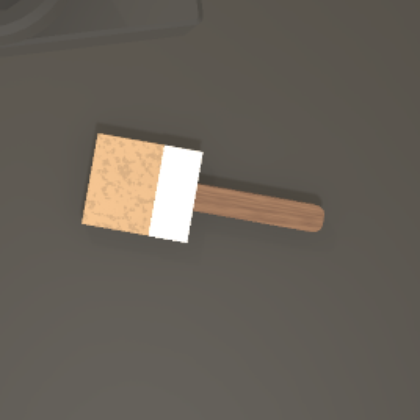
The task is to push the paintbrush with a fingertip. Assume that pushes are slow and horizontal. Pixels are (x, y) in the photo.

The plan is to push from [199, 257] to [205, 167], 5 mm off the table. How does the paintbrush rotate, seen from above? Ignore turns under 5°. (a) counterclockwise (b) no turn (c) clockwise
a

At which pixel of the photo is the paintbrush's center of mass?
[179, 194]
